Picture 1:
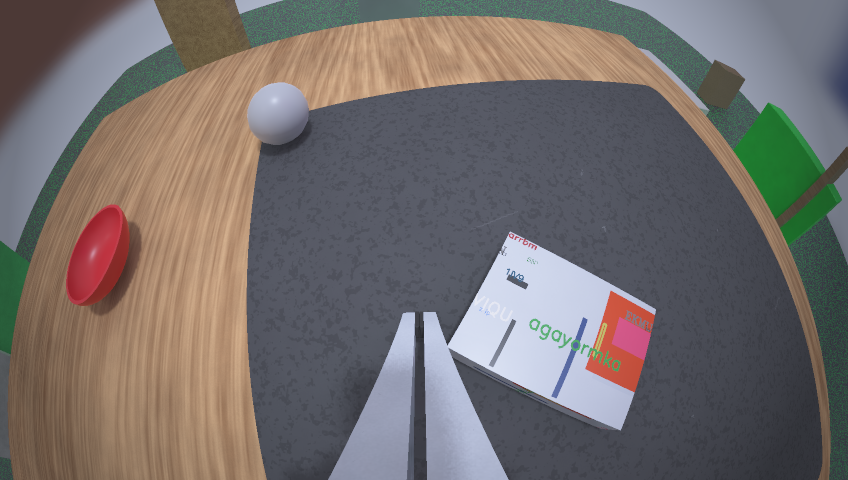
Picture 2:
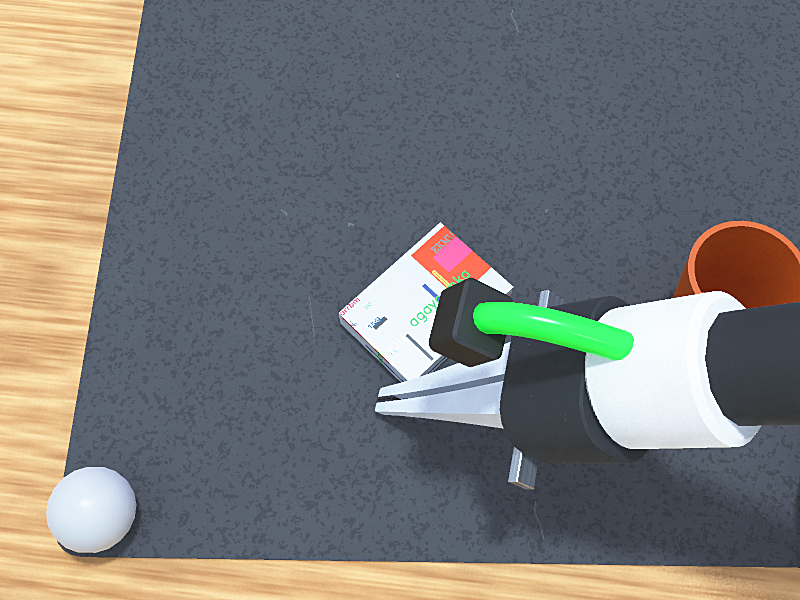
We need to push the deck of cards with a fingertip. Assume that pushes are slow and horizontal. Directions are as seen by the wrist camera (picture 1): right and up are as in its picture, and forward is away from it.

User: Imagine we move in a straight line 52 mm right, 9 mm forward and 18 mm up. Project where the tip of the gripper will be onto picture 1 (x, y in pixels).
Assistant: [521, 276]

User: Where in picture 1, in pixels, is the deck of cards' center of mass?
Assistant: [561, 333]

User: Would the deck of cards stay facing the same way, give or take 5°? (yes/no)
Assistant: no

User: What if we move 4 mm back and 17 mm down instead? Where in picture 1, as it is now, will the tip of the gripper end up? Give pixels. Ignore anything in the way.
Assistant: [419, 353]
